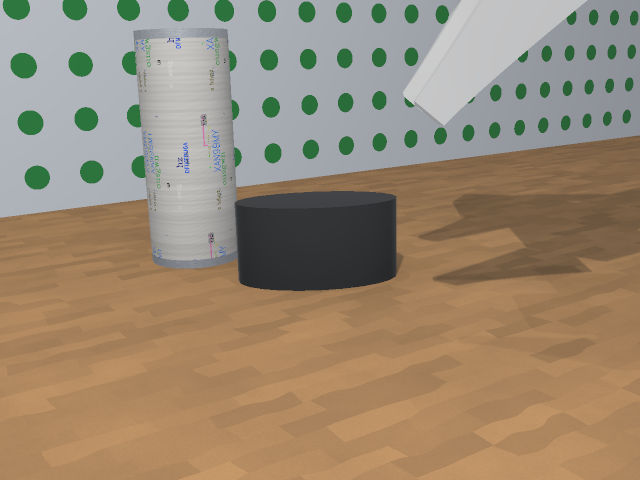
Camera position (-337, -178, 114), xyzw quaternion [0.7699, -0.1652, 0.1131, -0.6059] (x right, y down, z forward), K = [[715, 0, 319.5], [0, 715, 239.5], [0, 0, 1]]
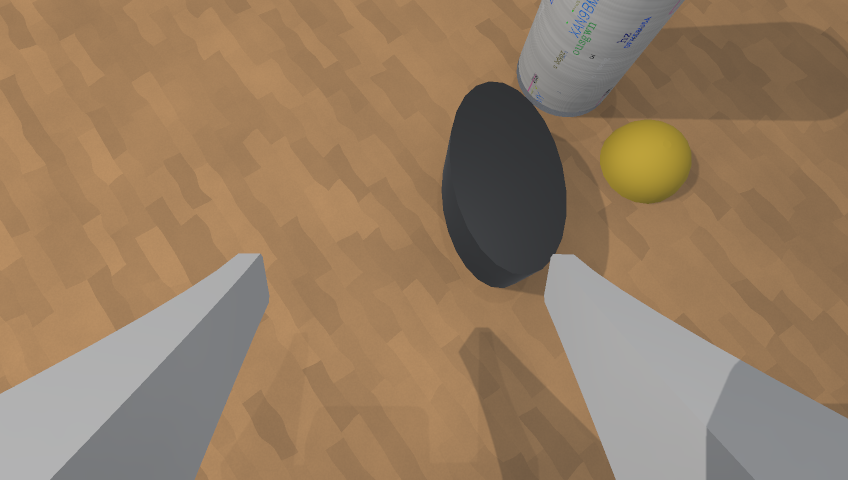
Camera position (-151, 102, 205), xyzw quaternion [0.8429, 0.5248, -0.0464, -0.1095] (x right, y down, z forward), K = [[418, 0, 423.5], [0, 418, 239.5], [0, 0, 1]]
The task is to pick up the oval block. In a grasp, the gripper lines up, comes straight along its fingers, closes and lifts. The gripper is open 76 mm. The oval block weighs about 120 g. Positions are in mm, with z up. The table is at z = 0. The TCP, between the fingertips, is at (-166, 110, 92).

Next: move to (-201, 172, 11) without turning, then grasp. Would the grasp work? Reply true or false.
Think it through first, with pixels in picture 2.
Open fingertips: (414, 181) and (566, 182)
Their height above the table: 11 mm
Way in: clear.
The fingers overlap it by 48 mm from their tips.
Width at the pads: 47 mm
Once gripped, the pads press on it head-on.
Weight: about 120 g
Center of mass: (496, 190)
The pads can hold that.
Answer: true

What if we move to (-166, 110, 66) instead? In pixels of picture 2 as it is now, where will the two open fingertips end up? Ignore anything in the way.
(292, 288) and (521, 288)

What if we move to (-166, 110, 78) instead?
(282, 283) and (531, 283)
